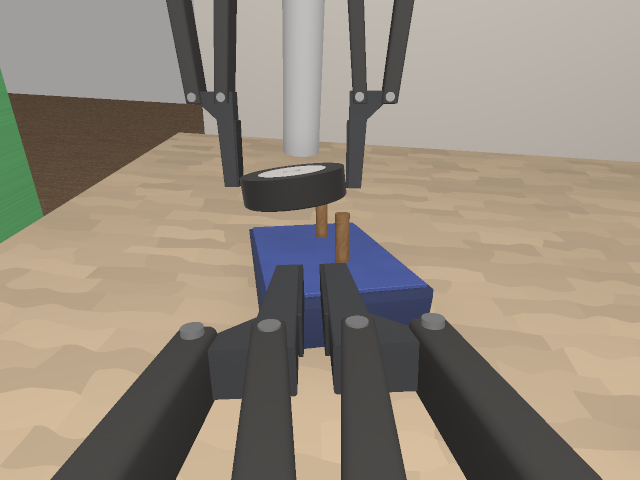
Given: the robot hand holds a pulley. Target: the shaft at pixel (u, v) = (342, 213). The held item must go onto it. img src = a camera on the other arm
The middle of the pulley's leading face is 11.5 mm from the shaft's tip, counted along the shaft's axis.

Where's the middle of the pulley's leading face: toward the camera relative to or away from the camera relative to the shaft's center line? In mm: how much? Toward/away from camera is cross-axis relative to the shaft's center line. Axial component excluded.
Hard to tell from this view: somewhere between 20.0 mm toward and 8.0 mm toward. A closer look or another angle would help.
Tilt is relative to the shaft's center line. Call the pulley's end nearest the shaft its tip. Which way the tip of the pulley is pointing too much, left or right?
It points too much to the right.
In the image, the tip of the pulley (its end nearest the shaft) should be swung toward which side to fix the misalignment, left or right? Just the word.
left
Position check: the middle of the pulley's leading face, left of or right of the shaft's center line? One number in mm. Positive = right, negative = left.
-27.1
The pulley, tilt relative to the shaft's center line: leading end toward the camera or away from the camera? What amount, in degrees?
0.8 degrees away
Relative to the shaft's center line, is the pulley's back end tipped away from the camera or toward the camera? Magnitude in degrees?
0.8 degrees toward
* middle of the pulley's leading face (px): (295, 199)
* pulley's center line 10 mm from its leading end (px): (293, 181)
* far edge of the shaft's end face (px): (342, 211)
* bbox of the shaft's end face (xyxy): [335, 211, 349, 214]
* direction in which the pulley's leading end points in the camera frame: [0.11, 0.95, 0.29]
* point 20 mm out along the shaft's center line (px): (343, 180)
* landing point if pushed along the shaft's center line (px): (296, 219)
